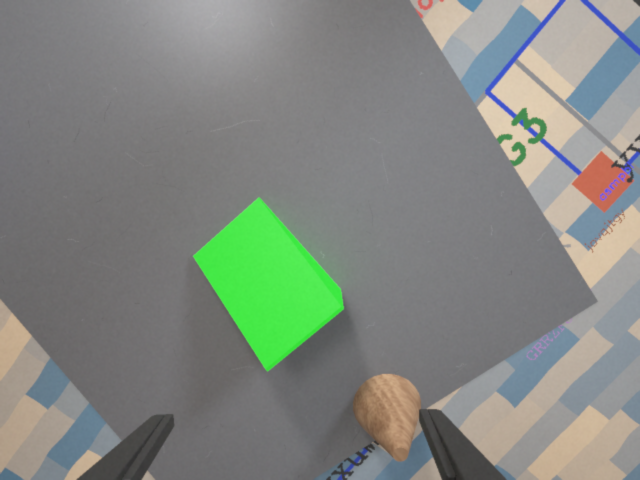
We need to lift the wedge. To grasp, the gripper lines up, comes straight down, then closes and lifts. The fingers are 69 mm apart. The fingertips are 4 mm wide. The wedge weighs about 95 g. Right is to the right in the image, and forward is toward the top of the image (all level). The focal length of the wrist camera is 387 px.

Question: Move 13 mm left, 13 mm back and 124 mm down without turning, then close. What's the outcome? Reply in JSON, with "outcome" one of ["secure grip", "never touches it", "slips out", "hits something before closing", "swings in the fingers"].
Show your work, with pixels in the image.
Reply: Open fingertips: [233, 314] and [346, 311]
Their height above the table: 29 mm
Way in: clear.
The fingers overlap it by 11 mm from their tips.
They meet a corner or a slope.
That's too steep for friction to hold.
Answer: {"outcome": "slips out"}

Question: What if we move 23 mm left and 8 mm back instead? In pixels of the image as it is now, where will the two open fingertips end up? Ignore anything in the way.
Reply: [97, 444] and [337, 440]

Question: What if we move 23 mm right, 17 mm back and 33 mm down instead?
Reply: [271, 408] and [457, 404]

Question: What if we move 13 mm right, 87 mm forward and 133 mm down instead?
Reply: [275, 145] and [393, 142]

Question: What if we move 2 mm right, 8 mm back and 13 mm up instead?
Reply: [162, 478] and [436, 473]

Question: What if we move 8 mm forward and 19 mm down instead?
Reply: [194, 363] and [406, 358]

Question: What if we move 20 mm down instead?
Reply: [197, 382] and [404, 378]

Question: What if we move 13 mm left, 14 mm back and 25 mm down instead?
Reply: [167, 410] and [362, 406]
